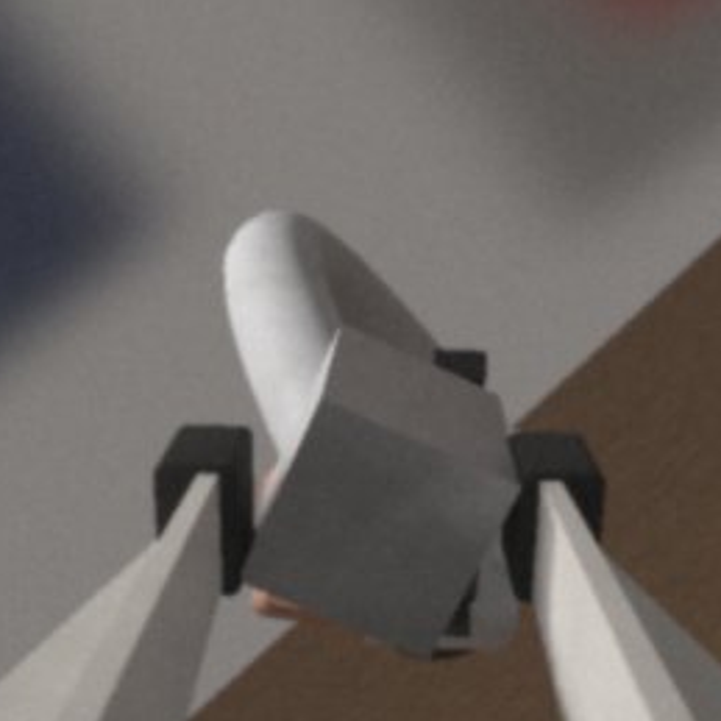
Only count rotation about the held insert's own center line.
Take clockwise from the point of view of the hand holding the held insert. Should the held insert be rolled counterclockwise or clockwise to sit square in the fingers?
Counterclockwise
